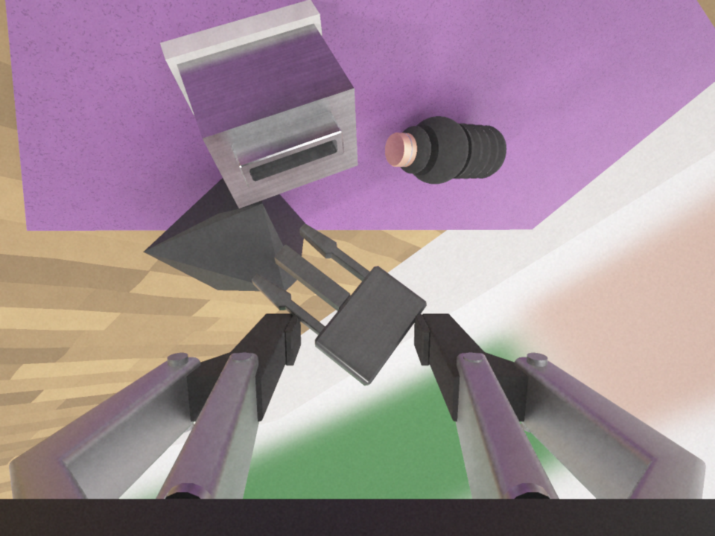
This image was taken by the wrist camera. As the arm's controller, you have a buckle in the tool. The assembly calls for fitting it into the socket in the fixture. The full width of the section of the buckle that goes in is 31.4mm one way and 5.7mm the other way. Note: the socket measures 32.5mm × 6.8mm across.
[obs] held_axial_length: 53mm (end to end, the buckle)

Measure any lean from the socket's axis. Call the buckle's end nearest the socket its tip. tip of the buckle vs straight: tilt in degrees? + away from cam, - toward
-11.8°
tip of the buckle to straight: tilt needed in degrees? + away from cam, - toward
+11.8°
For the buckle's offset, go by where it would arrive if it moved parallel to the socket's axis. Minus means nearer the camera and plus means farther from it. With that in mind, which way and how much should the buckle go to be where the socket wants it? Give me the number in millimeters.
-14.7 mm
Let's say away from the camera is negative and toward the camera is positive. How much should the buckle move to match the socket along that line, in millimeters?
+14.7 mm
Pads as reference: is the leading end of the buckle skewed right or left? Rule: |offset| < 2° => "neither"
left
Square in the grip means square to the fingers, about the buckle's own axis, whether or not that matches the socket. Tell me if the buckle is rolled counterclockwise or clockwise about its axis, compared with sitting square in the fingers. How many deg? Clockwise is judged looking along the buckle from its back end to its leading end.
clockwise, 9.7°
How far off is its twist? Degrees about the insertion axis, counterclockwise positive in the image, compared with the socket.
-3.2
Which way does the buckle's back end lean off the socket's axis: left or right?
right
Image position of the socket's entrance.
(294, 160)
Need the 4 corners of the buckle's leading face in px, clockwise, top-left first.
(305, 222), (305, 229), (253, 284), (251, 279)
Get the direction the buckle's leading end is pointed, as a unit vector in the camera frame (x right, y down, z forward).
[-0.79, -0.59, 0.14]
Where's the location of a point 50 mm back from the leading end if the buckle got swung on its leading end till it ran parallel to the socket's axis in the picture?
(331, 384)
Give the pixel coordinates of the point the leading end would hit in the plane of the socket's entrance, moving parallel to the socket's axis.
(259, 202)
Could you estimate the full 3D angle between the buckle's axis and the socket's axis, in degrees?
30.6°
